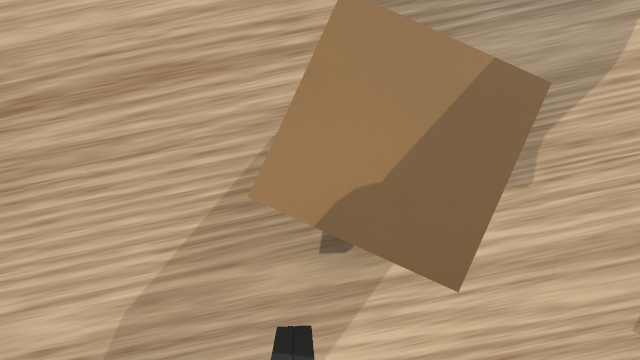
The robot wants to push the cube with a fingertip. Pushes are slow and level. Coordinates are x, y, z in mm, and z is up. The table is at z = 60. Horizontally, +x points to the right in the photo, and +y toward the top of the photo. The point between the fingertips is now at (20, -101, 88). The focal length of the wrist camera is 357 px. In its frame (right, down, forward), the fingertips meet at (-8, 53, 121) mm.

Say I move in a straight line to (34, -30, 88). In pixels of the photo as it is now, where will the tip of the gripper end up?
(335, 129)

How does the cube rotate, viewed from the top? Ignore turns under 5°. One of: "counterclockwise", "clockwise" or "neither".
clockwise

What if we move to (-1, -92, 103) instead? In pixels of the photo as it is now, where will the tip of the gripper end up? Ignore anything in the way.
(223, 328)

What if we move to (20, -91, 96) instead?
(294, 316)

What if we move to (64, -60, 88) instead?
(424, 216)
